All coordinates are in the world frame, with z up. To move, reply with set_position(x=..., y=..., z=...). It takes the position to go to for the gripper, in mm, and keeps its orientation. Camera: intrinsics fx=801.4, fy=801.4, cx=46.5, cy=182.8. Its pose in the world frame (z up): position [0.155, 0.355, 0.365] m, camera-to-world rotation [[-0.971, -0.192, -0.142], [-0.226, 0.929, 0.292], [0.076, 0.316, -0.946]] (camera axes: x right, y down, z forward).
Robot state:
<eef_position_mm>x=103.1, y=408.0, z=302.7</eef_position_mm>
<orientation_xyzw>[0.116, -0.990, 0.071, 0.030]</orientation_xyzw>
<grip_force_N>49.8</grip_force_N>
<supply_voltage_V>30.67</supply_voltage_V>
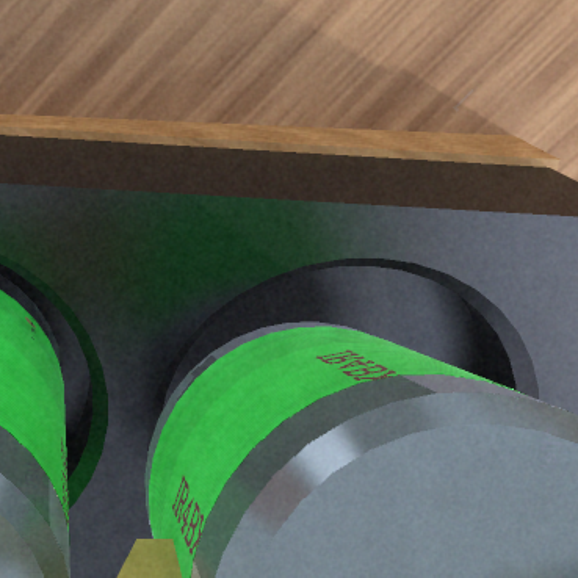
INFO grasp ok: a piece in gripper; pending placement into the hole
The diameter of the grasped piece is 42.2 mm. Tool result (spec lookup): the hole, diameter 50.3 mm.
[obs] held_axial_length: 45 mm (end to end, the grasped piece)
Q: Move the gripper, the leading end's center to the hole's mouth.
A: set_position(x=95.6, y=404.9, z=295.6)
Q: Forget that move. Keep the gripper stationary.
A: set_position(x=103.1, y=408.0, z=302.7)
